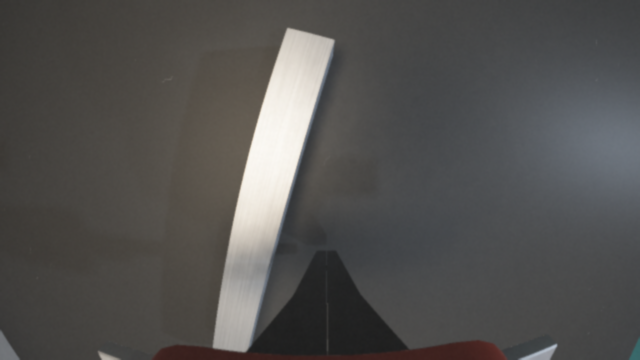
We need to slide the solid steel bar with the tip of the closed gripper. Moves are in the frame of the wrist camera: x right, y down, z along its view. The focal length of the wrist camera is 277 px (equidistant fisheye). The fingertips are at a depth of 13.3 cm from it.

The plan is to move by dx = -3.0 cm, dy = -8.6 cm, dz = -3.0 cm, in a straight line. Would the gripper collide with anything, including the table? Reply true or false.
true

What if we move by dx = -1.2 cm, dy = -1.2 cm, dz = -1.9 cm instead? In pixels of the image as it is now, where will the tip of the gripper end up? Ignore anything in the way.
(299, 239)
